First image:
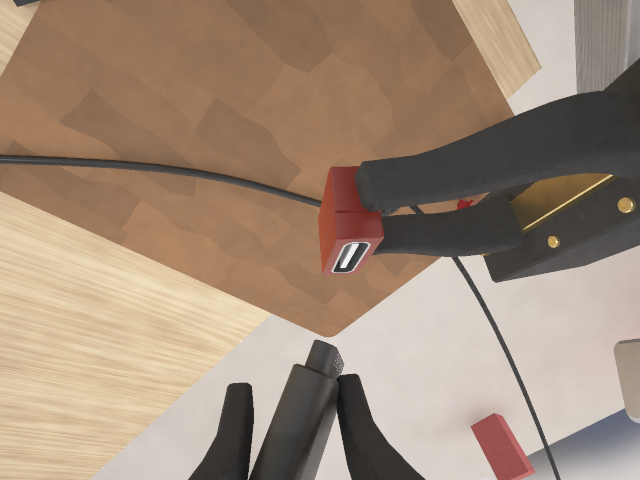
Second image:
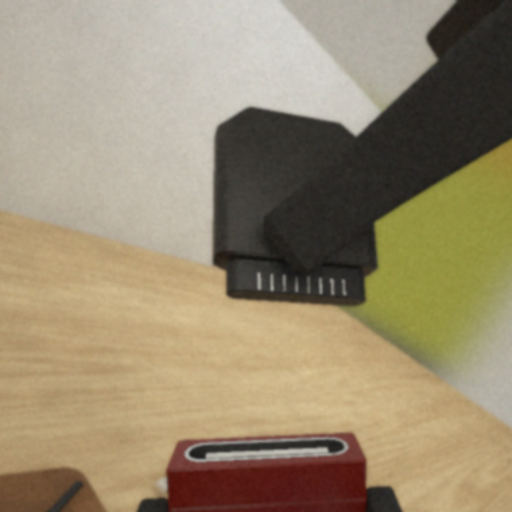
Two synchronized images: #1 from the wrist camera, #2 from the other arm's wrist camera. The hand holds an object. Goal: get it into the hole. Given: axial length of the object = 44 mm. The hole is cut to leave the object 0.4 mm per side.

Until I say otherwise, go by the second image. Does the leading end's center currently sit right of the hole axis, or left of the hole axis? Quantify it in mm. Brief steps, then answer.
Leading end at x=298, y=299, hole at x=267, y=449
Gap along the axis ≈ 29.6 mm
Pushed straight in, it lands at x=300, y=429
Its miss has a component of 33.6 px right
Scale that way ≈ 4.64 px/mm
Offset = 33.6 / 4.64 = 7.2 mm
Answer: Right, 7.2 mm
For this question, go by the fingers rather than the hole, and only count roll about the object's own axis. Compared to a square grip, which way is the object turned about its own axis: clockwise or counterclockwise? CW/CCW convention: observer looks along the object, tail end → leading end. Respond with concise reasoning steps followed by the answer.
Across its leading end, its midline runs from x=226, y=294 to x=364, y=303
Square in the fingers, that would run from x=225, y=299 to x=368, y=299
So it's rolled about 12° counterclockwise
Answer: Counterclockwise
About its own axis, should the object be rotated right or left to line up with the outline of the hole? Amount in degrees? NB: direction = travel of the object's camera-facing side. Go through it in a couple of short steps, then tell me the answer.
Across its leading end, its midline runs from x=226, y=294 to x=364, y=303
Matched to the hole, that would run from x=225, y=300 to x=369, y=298
So it's rolled about 14° right
Answer: Left, 14 degrees
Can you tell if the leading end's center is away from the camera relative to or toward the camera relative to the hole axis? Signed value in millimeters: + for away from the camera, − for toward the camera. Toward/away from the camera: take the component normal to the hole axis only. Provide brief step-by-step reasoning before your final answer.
The second image: leading end at x=298, y=299, hole at x=267, y=449
The first image: leading end at x=331, y=352, hole at x=349, y=259
Let g be the gap along the axis, d the offset away from the second image's camera, and s the offset to the right in the second image
s ≈ 7.2 mm
In the second image it looks 30.8 mm out along the axis: 0.91 g + 0.42 d - 0.02 s = 30.8
In the first image it looks -7.8 mm across the axis (right is positive): -0.97 d + 0.24 s = -7.8
Solving: g = 29.5 mm, d = 9.8 mm
Answer: 9.8
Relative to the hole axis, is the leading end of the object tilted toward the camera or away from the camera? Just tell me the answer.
Toward
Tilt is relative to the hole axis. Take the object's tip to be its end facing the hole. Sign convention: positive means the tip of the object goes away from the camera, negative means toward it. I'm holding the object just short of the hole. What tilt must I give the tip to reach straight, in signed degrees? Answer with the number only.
25
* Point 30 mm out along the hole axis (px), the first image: x=359, y=353
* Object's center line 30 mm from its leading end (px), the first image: x=289, y=470
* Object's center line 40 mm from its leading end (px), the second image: x=293, y=137
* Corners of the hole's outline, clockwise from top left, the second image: x=191, y=445, x=340, y=438, x=346, y=453, x=186, y=460
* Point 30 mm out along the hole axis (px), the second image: x=263, y=304
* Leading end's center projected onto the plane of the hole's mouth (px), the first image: x=323, y=253
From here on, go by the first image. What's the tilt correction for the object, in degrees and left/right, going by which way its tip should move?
25° left
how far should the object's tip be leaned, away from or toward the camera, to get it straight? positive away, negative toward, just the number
-6°
